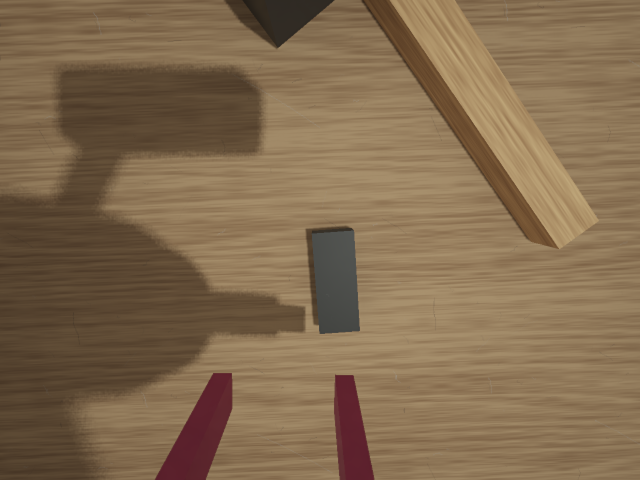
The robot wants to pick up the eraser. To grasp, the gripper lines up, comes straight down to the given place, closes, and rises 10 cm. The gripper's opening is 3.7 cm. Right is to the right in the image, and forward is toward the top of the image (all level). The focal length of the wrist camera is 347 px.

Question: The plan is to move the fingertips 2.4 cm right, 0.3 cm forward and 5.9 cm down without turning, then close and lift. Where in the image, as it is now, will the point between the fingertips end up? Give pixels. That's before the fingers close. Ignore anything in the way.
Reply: [338, 319]

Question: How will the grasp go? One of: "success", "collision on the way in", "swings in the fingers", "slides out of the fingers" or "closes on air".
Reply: success
